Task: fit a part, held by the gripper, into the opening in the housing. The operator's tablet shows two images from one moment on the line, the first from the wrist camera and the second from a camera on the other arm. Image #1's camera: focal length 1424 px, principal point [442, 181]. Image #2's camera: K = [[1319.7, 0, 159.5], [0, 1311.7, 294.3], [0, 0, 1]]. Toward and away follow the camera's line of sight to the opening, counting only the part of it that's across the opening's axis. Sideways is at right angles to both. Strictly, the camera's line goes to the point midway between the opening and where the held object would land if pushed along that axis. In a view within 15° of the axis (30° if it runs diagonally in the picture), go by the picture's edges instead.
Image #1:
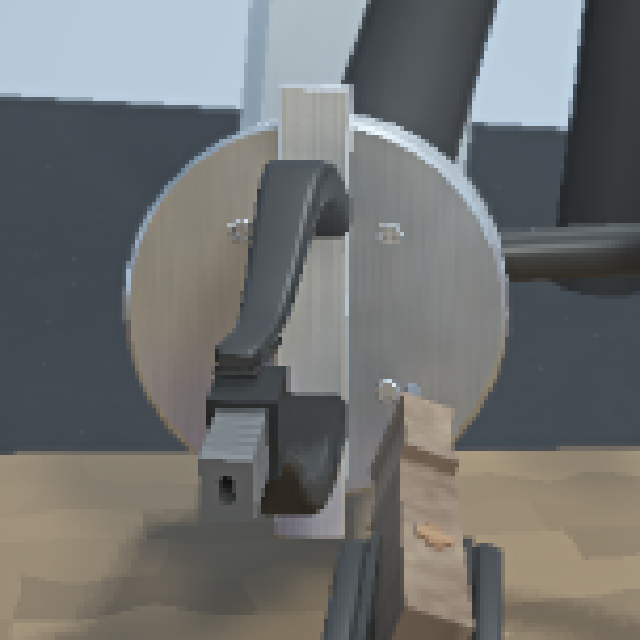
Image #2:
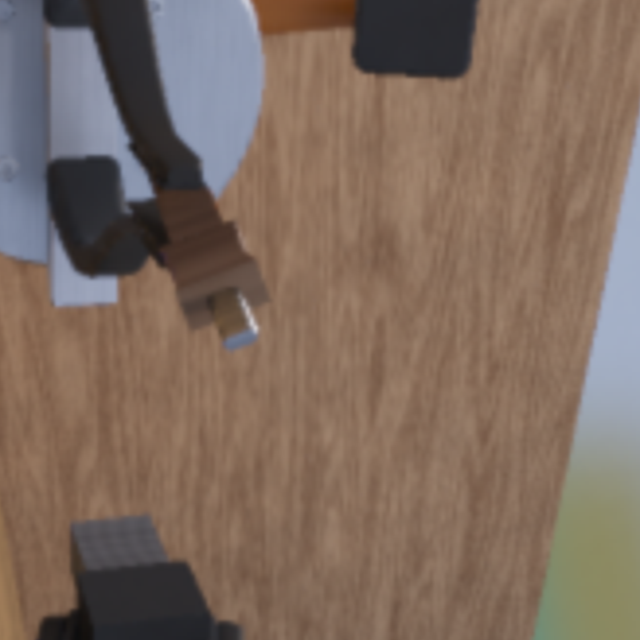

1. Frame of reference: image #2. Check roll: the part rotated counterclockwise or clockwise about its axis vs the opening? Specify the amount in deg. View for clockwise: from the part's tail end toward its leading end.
Hard to tell from this view: probably between 28° clockwise and 2° counterclockwise. I'd look again from closer, or from another side.
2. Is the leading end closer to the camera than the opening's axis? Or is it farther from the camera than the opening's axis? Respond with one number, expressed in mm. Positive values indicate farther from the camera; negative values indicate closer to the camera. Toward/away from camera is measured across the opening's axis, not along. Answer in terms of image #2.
-15.5
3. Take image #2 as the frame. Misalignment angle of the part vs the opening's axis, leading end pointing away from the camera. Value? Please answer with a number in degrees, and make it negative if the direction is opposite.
+3
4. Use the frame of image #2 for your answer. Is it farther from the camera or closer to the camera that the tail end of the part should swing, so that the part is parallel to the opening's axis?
farther
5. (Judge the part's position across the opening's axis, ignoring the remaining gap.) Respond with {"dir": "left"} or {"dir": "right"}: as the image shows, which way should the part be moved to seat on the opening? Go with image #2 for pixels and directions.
{"dir": "left"}
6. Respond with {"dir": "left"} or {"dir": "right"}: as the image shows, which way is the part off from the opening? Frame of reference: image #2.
{"dir": "right"}
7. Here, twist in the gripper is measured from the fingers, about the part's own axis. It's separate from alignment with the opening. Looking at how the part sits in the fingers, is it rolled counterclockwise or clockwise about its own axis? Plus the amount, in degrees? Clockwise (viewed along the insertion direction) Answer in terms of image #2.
Unclear from this view: somewhere between 26° clockwise and 4° counterclockwise. A closer look or another angle would help.
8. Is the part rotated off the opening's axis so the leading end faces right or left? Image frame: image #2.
left
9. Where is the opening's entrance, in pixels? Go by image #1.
[226, 491]
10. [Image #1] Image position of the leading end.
[407, 398]
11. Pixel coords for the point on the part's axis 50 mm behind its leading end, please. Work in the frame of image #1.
[421, 615]
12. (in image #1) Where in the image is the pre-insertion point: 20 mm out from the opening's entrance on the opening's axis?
[197, 581]
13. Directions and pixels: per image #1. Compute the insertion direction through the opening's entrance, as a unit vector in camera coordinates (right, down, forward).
[0.04, -0.35, 0.93]
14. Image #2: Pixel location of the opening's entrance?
[110, 543]
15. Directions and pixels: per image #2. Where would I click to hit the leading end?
[241, 340]
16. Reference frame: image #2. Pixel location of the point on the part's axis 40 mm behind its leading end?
[189, 215]
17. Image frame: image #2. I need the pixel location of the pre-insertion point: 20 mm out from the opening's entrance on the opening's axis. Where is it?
[82, 468]
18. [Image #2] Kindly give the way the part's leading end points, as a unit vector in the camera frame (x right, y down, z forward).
[0.14, 0.44, -0.89]
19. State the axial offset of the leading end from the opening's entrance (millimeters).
3.0 mm
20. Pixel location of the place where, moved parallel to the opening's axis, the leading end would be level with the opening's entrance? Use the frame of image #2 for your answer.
[248, 349]
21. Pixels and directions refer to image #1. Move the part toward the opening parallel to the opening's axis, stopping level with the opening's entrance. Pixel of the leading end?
[409, 387]
